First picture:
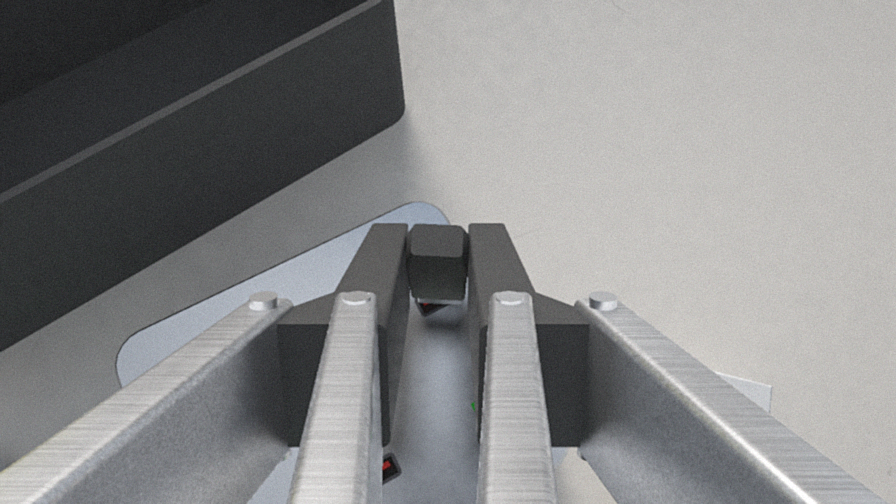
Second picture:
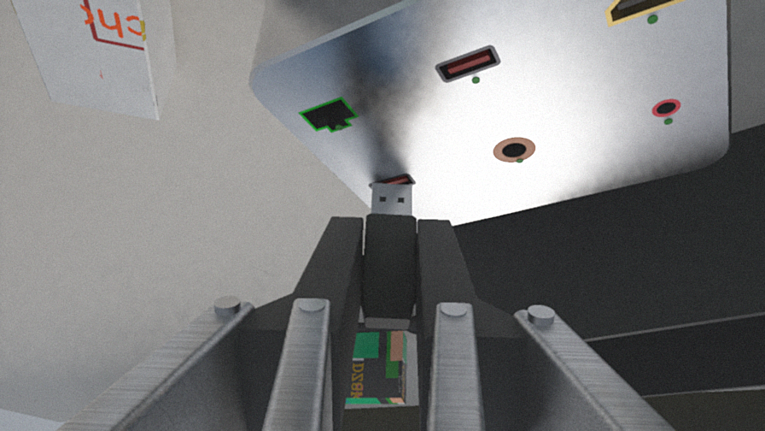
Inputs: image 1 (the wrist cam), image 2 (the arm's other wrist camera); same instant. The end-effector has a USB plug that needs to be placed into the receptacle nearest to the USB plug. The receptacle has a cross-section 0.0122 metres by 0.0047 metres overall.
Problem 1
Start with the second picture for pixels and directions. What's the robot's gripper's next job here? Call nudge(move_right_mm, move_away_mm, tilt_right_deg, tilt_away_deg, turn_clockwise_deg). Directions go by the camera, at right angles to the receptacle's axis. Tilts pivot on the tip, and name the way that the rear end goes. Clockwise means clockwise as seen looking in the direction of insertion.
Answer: nudge(0.0, 0.0, 0, 0, -31)

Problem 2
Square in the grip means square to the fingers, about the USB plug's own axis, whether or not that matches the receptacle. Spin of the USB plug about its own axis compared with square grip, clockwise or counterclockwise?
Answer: Clockwise
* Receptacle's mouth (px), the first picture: [439, 297]
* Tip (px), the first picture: [439, 296]
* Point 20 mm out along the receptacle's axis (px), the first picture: [438, 274]
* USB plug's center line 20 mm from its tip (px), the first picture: [438, 273]
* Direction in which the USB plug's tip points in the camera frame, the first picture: [0.00, 0.36, 0.93]
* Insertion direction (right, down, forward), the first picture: [0.00, 0.36, 0.93]
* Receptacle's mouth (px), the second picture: [392, 183]
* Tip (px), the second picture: [392, 187]
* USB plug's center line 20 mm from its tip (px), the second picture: [389, 247]
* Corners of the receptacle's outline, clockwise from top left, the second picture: [370, 184], [406, 174], [413, 183], [378, 192]
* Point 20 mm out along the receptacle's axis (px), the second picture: [390, 242]
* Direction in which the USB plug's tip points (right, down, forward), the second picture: [0.04, -0.86, 0.51]
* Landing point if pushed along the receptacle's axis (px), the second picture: [392, 183]
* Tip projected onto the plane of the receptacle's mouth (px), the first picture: [439, 297]
